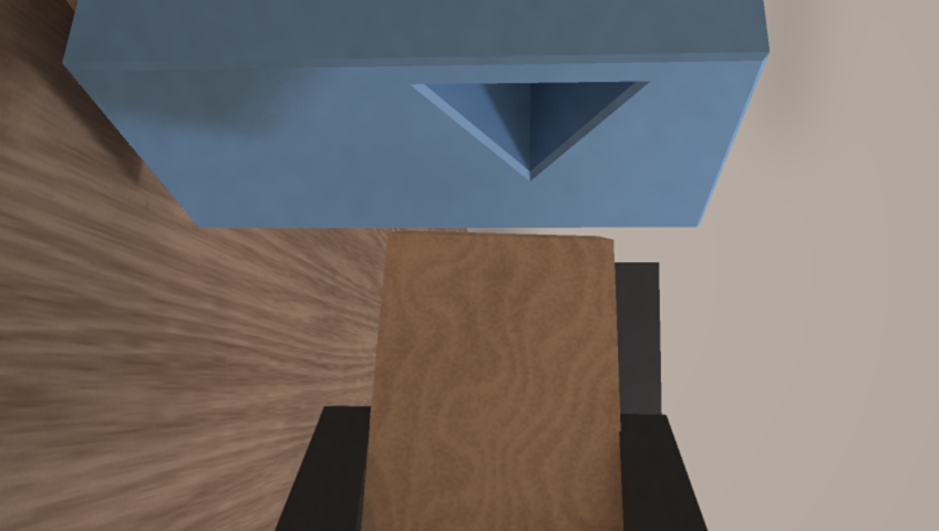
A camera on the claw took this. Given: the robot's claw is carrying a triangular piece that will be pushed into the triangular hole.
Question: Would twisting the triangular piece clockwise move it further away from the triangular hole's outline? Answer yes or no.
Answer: Yes
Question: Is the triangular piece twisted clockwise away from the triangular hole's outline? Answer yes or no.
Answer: Yes
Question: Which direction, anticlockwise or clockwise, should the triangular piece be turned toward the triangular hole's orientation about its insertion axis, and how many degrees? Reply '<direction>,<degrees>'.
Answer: anticlockwise,2.6
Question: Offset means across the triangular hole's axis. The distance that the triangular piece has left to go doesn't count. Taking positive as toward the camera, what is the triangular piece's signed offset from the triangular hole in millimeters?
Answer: +1 mm
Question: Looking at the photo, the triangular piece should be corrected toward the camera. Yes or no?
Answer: No
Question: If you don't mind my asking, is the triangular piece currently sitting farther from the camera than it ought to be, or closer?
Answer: closer
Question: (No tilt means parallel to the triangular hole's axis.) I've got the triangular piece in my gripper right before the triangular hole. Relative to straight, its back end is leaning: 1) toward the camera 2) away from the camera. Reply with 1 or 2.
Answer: 1
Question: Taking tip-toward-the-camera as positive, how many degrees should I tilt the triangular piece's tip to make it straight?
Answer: 4.1 degrees
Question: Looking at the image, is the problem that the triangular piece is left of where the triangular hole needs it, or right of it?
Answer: It's left of it.
